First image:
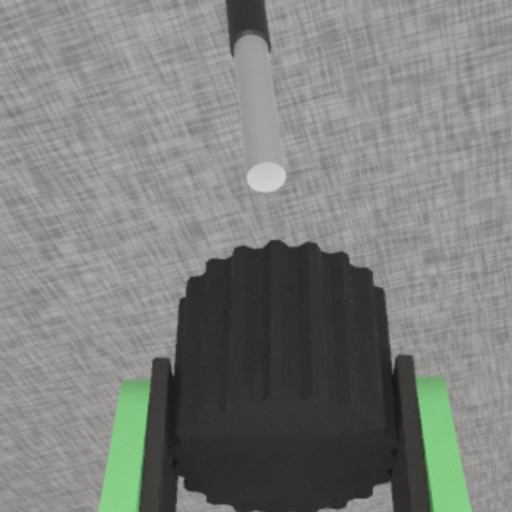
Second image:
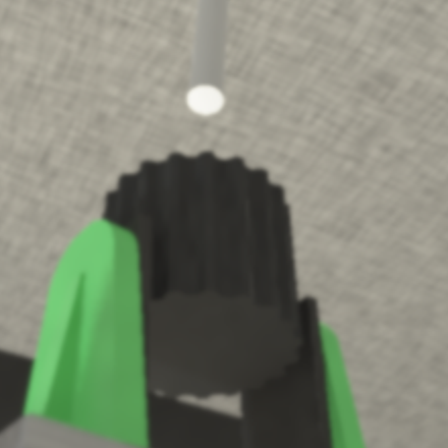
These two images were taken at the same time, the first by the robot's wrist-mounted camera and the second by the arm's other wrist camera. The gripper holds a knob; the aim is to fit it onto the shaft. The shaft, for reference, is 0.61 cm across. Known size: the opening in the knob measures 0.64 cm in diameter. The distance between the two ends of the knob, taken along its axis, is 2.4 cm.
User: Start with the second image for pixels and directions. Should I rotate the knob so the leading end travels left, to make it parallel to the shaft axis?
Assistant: no
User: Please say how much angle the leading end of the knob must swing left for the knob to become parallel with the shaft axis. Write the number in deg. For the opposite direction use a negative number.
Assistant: -4
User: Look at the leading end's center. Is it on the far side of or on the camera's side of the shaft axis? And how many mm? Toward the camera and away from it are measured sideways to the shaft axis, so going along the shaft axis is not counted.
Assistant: camera's side, 0.1 mm
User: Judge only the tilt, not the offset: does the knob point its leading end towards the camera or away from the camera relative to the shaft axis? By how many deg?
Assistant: towards, 3°
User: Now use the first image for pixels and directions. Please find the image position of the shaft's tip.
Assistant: (266, 177)
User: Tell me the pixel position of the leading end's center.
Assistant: (282, 312)
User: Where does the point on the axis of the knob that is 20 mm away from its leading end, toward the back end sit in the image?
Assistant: (284, 434)
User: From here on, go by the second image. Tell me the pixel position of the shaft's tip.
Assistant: (205, 100)
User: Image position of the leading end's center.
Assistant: (196, 215)
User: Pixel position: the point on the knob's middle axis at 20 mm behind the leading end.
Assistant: (197, 325)
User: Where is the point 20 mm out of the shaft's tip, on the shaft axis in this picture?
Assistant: (198, 181)
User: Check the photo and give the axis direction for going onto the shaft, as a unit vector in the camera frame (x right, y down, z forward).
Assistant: [0.05, -0.77, 0.64]
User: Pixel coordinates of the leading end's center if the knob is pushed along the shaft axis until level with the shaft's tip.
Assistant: (205, 99)
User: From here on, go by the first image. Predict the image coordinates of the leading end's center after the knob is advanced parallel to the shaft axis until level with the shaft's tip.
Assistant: (266, 178)
